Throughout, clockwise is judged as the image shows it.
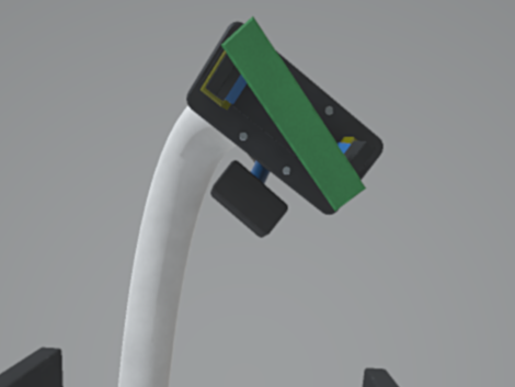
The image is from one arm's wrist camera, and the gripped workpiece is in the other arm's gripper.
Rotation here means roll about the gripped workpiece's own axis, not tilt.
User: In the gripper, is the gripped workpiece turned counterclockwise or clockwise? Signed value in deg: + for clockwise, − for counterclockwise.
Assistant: 16

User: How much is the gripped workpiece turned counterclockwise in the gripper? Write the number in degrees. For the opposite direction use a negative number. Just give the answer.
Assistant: -16
